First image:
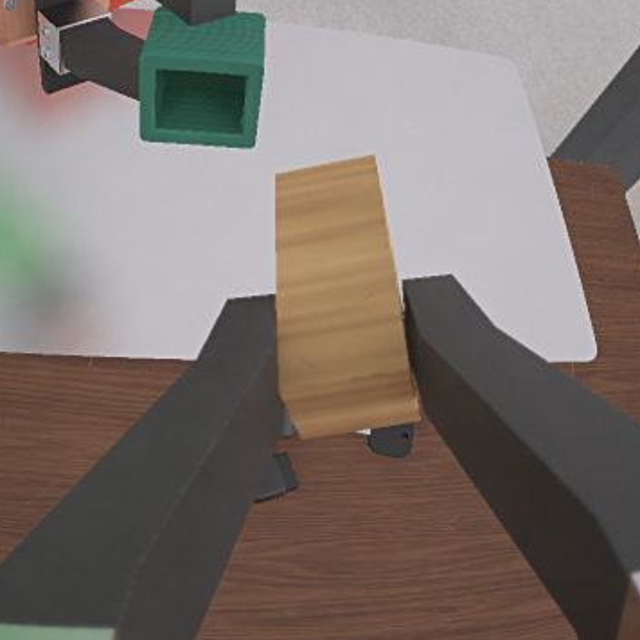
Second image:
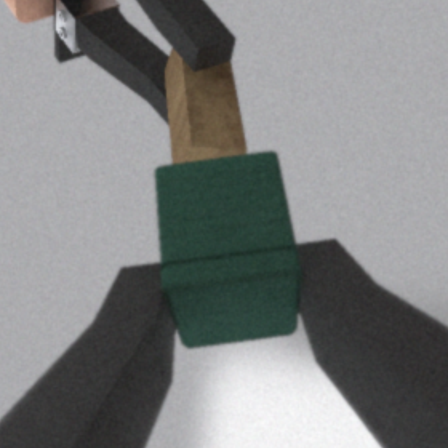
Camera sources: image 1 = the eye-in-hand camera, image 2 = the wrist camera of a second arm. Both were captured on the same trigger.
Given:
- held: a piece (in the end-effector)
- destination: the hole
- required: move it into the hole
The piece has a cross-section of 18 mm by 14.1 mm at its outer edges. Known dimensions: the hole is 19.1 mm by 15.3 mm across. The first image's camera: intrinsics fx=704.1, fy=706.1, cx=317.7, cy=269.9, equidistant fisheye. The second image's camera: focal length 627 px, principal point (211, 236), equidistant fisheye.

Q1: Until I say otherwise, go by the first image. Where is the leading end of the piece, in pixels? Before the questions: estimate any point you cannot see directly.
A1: (332, 192)
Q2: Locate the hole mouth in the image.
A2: (199, 104)
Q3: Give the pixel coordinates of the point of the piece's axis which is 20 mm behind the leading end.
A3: (340, 273)
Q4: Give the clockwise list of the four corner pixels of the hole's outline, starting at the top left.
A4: (155, 70), (247, 77), (241, 136), (154, 130)
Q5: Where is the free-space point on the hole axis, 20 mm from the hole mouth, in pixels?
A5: (190, 162)
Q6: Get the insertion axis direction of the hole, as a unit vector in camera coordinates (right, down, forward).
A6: [-0.05, -0.73, 0.68]
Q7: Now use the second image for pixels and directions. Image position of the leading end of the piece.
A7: (209, 171)
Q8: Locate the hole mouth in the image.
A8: (221, 200)
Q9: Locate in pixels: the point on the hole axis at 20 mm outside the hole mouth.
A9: (210, 122)
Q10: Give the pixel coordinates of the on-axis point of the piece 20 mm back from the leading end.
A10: (202, 113)
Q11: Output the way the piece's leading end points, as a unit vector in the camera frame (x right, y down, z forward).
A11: [0.10, 0.84, -0.53]
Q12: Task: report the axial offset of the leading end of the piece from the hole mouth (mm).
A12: 27.7
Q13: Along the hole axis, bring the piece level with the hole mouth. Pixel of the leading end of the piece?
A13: (222, 268)
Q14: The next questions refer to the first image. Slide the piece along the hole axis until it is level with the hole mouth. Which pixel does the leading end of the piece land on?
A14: (324, 107)
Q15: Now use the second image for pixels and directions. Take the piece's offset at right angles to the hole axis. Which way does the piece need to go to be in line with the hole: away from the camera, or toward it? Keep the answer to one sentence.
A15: It needs to go toward the camera.
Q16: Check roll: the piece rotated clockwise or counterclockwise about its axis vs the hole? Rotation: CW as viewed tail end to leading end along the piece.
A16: counterclockwise
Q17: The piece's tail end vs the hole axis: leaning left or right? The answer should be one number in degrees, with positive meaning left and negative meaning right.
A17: 0
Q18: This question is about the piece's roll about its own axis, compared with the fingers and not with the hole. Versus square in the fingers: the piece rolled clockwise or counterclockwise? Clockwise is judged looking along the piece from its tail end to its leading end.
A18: counterclockwise
